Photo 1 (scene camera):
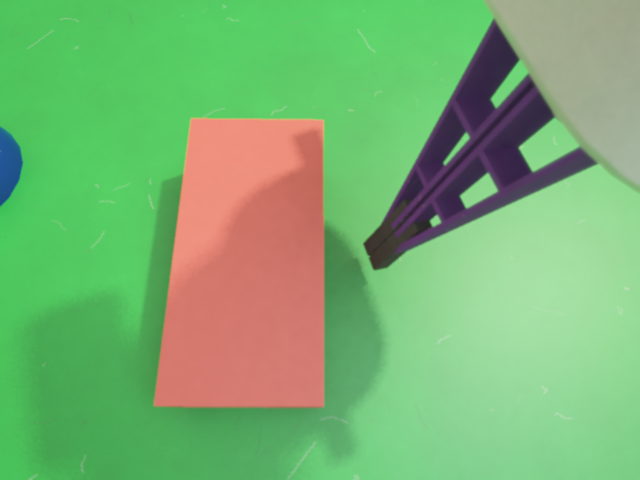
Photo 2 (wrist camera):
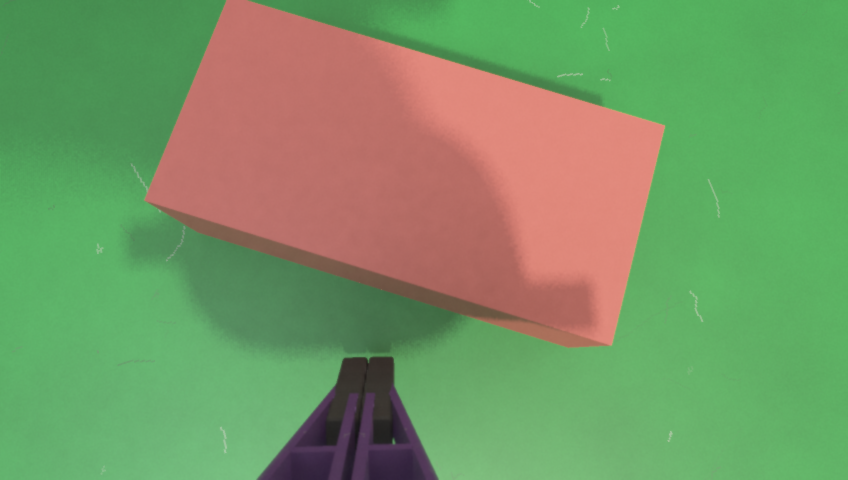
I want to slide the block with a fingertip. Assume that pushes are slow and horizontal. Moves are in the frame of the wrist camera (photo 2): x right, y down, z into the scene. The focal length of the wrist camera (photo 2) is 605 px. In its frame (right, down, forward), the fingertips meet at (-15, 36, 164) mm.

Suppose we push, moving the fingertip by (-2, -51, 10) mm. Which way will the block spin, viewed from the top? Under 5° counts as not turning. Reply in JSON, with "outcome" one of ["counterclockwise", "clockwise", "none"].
{"outcome": "clockwise"}
